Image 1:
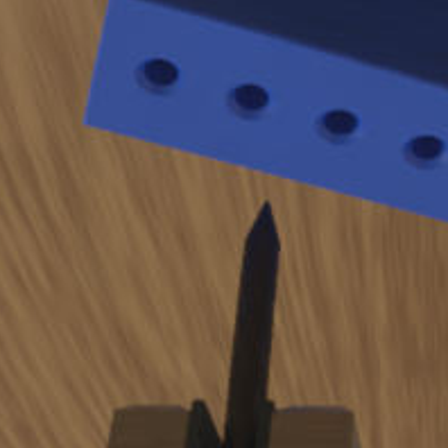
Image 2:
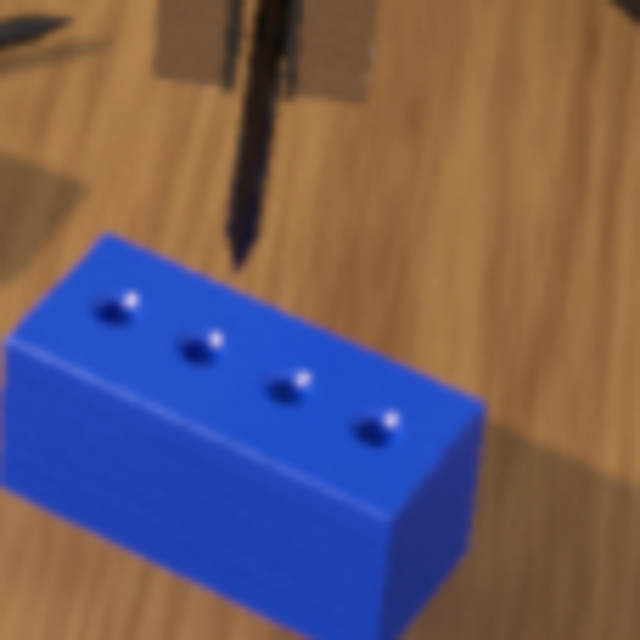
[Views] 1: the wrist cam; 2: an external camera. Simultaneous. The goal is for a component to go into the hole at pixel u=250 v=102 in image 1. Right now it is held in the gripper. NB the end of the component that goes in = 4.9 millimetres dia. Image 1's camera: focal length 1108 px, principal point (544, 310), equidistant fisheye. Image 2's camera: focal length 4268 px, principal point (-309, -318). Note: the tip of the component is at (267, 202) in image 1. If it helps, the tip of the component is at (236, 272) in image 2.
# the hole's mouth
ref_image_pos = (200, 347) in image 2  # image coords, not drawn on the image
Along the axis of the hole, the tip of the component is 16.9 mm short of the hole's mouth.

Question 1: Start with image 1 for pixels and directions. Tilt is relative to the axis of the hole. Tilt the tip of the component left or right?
Right
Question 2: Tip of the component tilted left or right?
Left
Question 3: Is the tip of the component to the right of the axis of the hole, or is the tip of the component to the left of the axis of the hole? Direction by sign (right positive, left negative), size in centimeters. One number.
0.49
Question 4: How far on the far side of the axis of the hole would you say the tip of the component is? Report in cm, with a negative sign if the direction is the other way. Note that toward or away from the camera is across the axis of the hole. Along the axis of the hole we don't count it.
0.15
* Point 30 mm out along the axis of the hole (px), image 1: (218, 265)
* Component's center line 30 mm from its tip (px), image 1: (248, 389)
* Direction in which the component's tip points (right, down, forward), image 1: [-0.07, -0.80, 0.59]
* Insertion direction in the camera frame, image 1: [-0.03, -0.81, 0.58]
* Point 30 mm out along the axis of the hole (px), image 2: (213, 181)
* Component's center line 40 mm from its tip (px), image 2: (268, 41)
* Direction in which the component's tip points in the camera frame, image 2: [-0.03, 0.83, 0.55]
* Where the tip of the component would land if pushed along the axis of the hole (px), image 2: (229, 365)
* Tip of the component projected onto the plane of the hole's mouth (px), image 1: (282, 115)
